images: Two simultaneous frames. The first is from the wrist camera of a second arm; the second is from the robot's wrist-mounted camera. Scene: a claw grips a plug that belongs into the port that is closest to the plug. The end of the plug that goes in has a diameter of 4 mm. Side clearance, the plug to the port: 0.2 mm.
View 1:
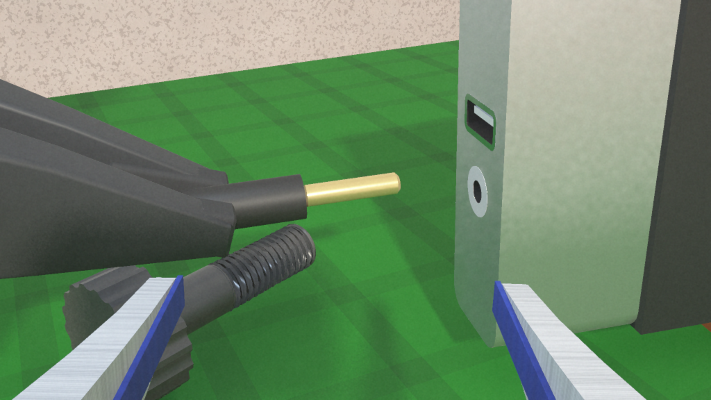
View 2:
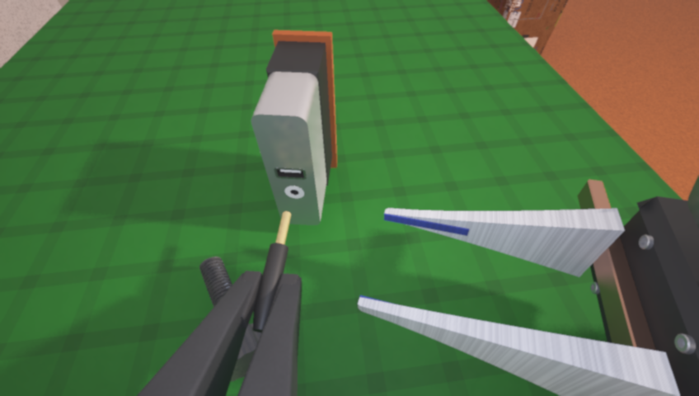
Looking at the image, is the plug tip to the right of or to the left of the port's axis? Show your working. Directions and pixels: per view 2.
Leading end at [287, 213], port at [294, 192]
Gap along the axis ≈ 15.6 mm
Pushed straight in, it lands at [293, 187]
Its miss has a component of 2.4 px to the left
Scale that way ≈ 2.01 px/mm
Offset = 2.4 / 2.01 = 1.2 mm
Answer: Left
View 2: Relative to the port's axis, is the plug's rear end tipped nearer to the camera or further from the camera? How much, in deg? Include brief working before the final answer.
If it were straight, the plug would be seen about 57° from end-on
It's seen about 58° from end-on
Its rear end leans 58 - 57 = 1° further from the camera, so its leading end points nearer to the camera
Answer: Further, 1°
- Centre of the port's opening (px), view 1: [477, 191]
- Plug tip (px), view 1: [398, 182]
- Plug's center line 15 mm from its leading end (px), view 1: [319, 194]
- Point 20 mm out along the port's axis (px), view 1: [376, 204]
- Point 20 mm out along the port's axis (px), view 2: [286, 225]
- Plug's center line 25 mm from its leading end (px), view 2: [275, 262]
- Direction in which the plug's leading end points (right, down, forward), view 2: [0.08, -0.81, 0.59]
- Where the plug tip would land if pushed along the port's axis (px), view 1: [477, 172]
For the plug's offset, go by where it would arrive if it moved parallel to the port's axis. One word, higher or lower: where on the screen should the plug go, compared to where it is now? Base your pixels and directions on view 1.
lower
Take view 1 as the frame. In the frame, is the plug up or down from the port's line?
It's up from the line in the frame.
